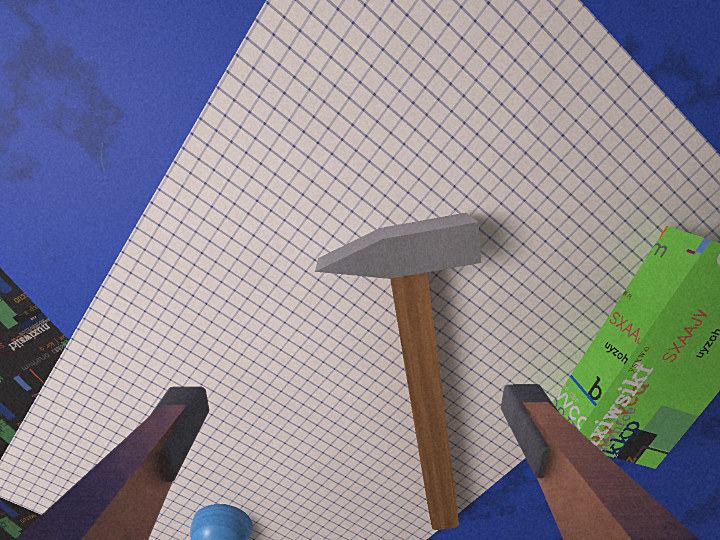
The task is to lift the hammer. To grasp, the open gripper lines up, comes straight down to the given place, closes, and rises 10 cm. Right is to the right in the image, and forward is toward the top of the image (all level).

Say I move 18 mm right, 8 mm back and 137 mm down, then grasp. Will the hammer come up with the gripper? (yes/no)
no

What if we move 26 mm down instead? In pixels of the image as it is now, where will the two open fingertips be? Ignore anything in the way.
[235, 349] and [475, 347]

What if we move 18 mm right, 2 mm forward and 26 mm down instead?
[286, 343] and [526, 341]

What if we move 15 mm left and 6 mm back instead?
[159, 416] and [448, 413]

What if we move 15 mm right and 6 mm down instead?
[265, 385] and [544, 383]

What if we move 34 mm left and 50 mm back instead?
[127, 522] and [380, 519]

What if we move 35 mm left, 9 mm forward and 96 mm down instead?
[204, 259] and [368, 259]

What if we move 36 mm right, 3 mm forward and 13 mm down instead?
[335, 363] and [598, 361]

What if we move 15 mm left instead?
[154, 399] and [449, 397]
